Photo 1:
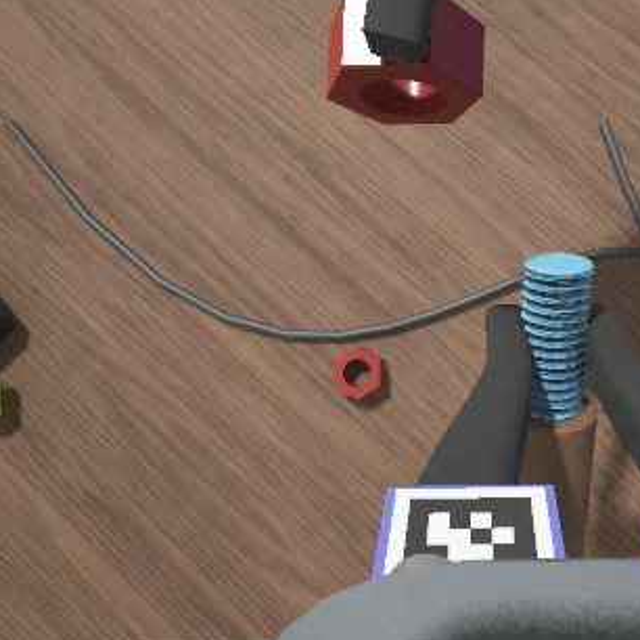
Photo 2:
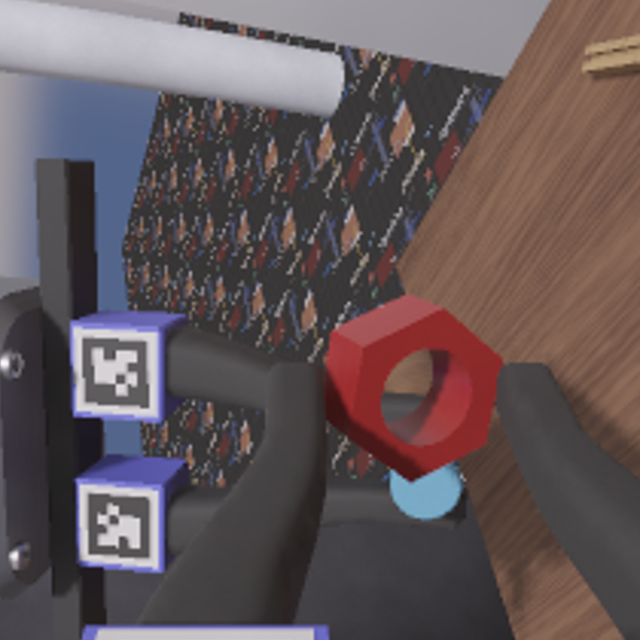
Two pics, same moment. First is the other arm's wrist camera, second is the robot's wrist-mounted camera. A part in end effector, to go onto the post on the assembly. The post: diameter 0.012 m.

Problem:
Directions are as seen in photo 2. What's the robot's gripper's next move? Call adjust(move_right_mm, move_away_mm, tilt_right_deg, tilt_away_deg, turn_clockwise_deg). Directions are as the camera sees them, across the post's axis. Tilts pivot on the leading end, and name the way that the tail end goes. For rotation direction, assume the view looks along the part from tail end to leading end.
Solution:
adjust(3.6, 24.9, -25, -5, 0)
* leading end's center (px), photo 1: (403, 99)
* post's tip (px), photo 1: (558, 261)
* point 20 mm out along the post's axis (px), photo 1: (566, 135)
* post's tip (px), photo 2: (426, 487)
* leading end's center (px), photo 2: (391, 376)
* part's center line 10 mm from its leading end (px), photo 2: (426, 397)
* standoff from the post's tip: 25.2 mm
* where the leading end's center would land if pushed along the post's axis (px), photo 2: (390, 340)
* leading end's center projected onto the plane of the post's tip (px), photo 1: (408, 273)
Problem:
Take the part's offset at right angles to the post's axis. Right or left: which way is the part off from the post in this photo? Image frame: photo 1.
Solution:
It's off to the left.
